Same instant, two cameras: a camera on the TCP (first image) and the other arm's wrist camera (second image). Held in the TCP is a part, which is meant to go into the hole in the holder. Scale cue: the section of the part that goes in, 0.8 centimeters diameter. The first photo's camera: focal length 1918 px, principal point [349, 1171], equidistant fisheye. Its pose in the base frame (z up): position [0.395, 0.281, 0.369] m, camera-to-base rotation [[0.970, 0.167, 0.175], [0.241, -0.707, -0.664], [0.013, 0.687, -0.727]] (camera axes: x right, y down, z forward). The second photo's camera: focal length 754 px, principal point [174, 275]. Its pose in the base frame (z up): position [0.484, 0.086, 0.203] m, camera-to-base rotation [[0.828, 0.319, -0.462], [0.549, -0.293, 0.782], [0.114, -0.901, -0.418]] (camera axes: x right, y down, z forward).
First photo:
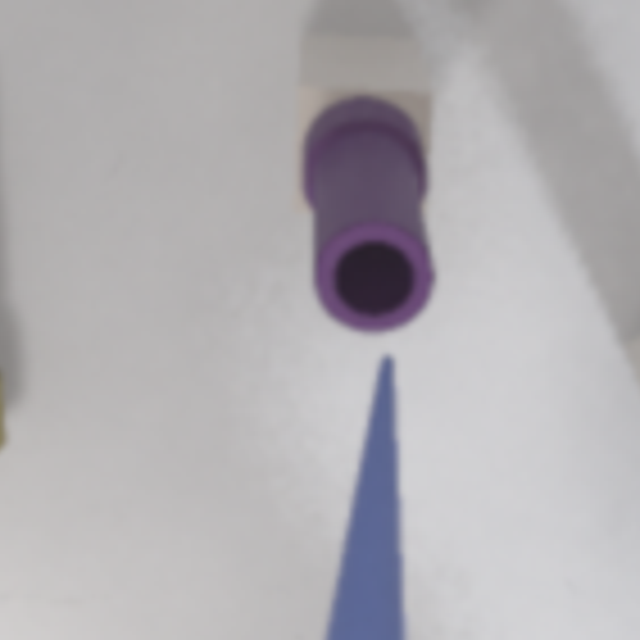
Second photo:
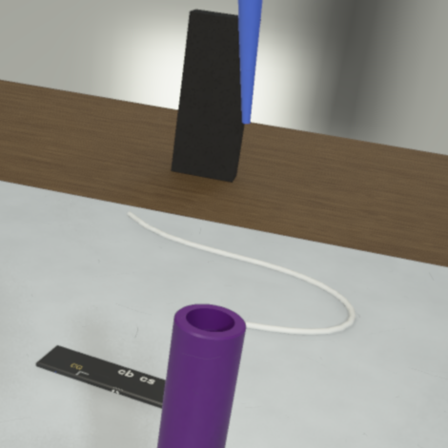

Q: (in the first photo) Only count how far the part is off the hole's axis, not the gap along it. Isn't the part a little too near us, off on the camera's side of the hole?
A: Yes
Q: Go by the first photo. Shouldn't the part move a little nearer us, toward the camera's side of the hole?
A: No
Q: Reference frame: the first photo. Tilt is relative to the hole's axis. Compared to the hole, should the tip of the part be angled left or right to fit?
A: Left.
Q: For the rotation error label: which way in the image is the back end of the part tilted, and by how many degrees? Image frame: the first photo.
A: Left, 5°
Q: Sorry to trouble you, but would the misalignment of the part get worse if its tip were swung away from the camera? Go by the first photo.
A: No
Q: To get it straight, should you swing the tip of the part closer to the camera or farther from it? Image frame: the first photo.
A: farther
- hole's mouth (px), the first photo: [374, 278]
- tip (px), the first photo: [387, 361]
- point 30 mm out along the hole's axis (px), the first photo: [380, 353]
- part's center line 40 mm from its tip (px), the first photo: [369, 588]
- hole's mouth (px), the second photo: [210, 319]
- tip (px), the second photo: [246, 122]
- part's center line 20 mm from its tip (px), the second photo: [249, 16]
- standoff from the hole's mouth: 42.1 mm
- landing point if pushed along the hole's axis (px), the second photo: [216, 314]
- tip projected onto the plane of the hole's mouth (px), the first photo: [377, 255]
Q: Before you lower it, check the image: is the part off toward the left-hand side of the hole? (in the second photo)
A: No
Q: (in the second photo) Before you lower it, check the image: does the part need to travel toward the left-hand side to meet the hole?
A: Yes
